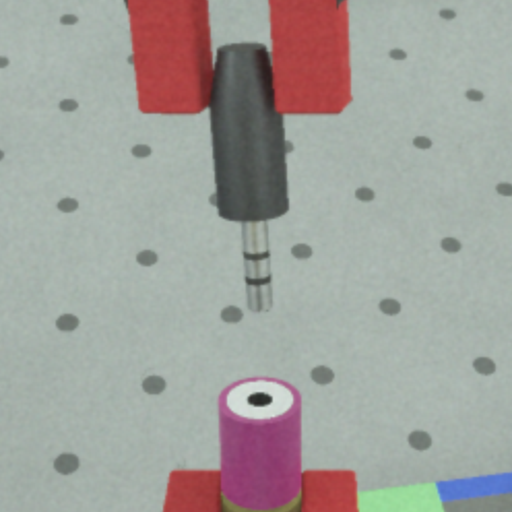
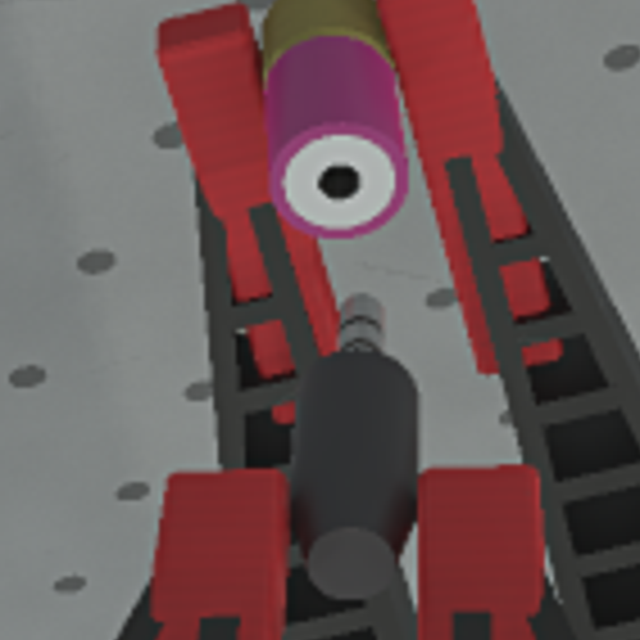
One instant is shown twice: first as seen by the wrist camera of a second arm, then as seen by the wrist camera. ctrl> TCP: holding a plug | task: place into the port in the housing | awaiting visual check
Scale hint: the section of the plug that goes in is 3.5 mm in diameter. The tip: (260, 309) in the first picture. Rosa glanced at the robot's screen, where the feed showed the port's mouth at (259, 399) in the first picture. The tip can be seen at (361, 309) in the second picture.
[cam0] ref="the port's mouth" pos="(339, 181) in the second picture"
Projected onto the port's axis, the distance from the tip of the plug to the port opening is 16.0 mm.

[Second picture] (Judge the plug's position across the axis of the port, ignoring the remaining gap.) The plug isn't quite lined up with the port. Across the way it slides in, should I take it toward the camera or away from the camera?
toward
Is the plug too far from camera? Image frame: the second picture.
Yes
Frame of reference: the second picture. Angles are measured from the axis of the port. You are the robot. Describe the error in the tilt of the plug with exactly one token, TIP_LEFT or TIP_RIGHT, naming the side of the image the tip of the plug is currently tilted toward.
TIP_RIGHT
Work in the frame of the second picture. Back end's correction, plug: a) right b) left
a
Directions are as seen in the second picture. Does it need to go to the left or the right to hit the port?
left
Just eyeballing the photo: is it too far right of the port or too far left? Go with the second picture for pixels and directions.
It's too far right.
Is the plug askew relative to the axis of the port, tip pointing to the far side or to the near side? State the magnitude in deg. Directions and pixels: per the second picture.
6.2 degrees to the far side
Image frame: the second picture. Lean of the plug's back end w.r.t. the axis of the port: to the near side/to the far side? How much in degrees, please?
6.2 degrees to the near side
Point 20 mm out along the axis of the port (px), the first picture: (257, 275)
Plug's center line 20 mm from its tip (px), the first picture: (250, 165)
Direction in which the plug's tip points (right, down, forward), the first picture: [0.05, 0.93, 0.37]
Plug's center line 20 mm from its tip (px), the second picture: (356, 443)
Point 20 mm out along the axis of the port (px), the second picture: (353, 318)
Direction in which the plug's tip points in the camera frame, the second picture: [-0.04, -0.43, 0.90]
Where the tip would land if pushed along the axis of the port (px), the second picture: (350, 201)
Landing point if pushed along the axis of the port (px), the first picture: (262, 408)
